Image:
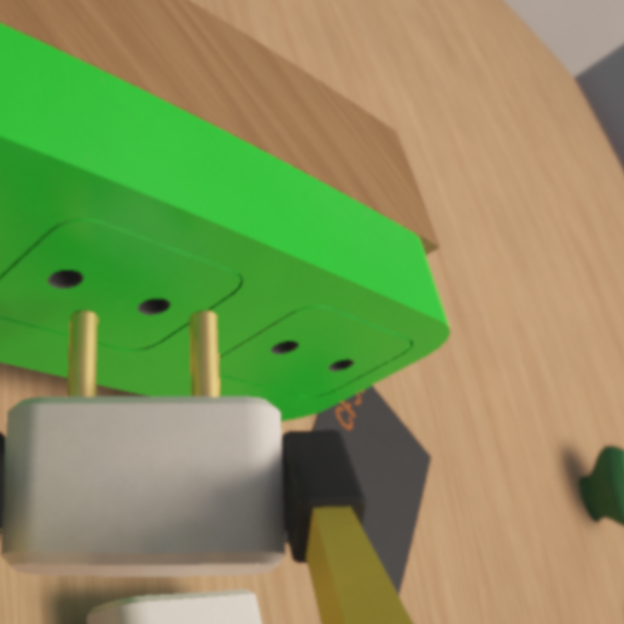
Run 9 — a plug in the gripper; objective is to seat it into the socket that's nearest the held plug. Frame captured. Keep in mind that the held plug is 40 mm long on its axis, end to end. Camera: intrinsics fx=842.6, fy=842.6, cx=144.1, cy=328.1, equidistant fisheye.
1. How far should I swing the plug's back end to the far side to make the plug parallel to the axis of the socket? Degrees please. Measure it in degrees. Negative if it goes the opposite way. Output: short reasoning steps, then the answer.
If it were straight, the plug would be seen about 61° from end-on
It's seen about 66° from end-on
Its back end leans 66 - 61 = 5° to the far side, so its tip points to the near side
Answer: -5

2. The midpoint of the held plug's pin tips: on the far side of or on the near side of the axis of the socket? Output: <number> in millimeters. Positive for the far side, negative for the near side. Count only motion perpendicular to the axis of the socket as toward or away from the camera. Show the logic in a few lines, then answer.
Tip at (143, 314), socket at (111, 293)
Gap along the axis ≈ 8.0 mm
Pushed straight in, it lands at (137, 272)
Its miss has a component of 17.7 px to the near side
Scale that way ≈ 3.15 px/mm
Offset = 17.7 / 3.15 = 5.6 mm
Answer: -5.6

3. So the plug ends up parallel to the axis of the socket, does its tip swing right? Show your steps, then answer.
Tip at (143, 314)
30 mm back along its center line: (143, 500)
If it were straight, that would be at (169, 494)
The difference has a component of 26.8 px left
At about 6.88 px/mm, that's 26.8 / 6.88 = 3.9 mm
Its back end leans asin(3.9 / 30) = 7° that way, so its tip points right
Answer: No

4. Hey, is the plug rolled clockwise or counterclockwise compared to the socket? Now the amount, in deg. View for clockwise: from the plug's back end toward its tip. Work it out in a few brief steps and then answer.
Across its tip, its midline runs from (70, 314) to (216, 314)
Matched to the socket, that would run from (84, 294) to (196, 332)
So it's rolled about 40° counterclockwise
Answer: Counterclockwise, 40°

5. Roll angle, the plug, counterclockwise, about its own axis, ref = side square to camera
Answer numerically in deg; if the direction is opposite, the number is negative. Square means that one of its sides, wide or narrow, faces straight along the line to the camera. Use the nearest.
0
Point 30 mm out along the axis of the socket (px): (132, 459)
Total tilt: 9°
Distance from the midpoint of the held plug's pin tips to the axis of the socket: 7.3 mm
